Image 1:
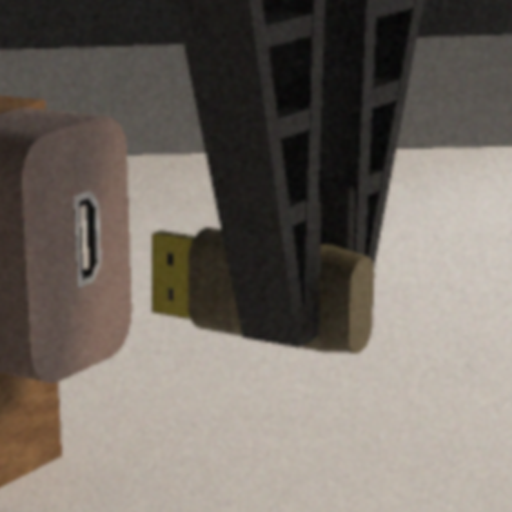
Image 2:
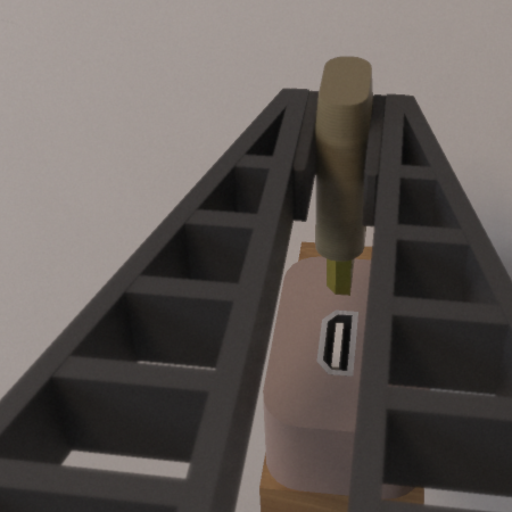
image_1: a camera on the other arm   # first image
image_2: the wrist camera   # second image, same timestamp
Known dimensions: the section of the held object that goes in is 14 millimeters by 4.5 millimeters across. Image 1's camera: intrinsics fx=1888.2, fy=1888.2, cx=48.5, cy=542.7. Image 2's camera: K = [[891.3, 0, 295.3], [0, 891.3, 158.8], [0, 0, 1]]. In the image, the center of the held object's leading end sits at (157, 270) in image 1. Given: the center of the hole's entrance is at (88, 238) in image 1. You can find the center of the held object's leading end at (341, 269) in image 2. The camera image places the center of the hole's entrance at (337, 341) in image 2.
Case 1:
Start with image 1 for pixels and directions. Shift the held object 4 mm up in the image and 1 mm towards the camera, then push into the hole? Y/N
Yes. It's already straight, so go ahead.
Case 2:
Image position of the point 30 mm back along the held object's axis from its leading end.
(308, 296)
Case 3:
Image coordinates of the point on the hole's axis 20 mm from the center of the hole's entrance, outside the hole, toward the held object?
(181, 252)
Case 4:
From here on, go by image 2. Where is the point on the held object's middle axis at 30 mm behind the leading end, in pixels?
(344, 132)
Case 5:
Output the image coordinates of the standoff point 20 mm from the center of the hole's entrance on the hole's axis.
(339, 262)
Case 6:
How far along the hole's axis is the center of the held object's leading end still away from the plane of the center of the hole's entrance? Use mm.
15 mm
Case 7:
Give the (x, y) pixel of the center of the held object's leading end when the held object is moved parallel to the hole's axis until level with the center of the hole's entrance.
(339, 326)
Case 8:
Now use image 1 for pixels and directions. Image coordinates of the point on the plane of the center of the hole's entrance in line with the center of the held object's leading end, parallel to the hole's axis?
(88, 259)
